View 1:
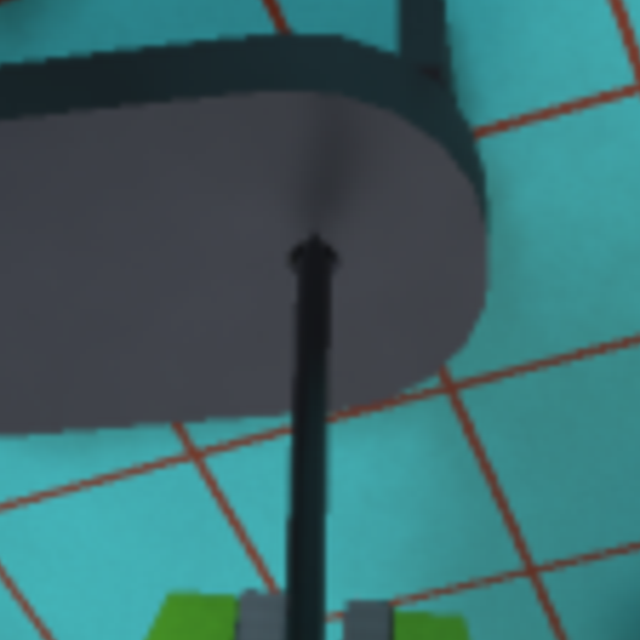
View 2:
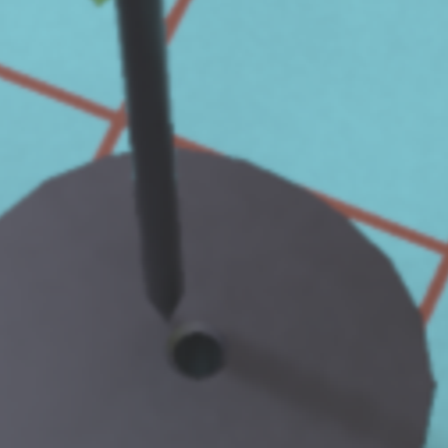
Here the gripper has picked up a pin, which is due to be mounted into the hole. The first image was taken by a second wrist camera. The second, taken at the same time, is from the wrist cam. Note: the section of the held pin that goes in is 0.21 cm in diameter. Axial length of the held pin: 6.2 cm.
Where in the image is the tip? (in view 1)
[315, 233]
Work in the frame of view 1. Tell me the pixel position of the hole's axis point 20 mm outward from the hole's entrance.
[298, 471]
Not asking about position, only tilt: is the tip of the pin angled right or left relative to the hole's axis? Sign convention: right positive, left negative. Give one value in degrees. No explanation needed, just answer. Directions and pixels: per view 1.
-1.4
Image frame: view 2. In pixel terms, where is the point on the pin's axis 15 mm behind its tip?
[153, 165]
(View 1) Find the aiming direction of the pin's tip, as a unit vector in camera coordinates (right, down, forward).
[0.04, -0.72, 0.69]
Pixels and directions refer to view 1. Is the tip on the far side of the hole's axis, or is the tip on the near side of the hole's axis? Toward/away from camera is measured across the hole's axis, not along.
near side
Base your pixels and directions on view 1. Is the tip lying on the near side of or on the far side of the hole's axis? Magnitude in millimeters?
2 mm to the near side
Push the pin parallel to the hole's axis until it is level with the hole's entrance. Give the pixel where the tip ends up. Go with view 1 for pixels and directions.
[315, 232]
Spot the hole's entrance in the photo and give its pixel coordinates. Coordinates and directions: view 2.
[197, 350]
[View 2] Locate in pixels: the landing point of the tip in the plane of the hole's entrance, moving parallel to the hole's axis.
[167, 320]
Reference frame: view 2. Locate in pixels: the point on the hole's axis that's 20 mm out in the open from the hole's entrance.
[190, 162]
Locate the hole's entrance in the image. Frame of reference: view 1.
[314, 261]
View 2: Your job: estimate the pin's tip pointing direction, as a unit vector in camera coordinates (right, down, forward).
[-0.05, 0.36, 0.93]
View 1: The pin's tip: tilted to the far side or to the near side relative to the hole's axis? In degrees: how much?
2.9° to the far side
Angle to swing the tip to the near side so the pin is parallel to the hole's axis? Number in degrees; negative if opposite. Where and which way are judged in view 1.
2.9
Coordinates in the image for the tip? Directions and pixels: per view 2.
[167, 319]
